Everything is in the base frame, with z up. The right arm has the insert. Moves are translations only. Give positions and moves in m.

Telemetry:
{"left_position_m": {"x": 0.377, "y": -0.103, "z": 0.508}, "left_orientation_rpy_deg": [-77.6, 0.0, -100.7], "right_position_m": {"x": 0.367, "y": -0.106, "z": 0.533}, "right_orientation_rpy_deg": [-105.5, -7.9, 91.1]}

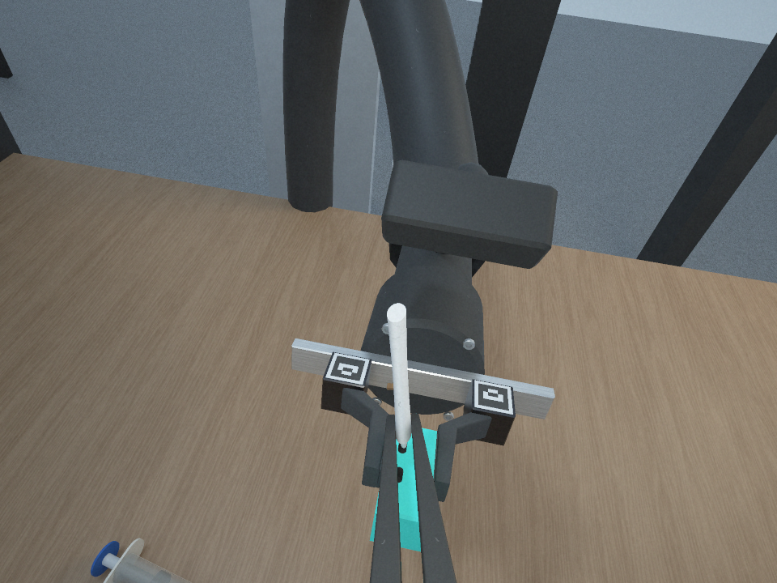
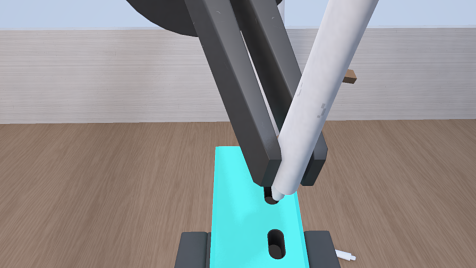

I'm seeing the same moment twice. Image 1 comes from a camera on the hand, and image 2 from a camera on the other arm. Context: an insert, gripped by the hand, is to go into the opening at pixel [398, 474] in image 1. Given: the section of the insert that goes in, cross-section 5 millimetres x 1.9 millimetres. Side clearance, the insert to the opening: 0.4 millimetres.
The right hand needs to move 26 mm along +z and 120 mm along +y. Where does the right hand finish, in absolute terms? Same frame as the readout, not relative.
{"x": 0.367, "y": 0.014, "z": 0.559}
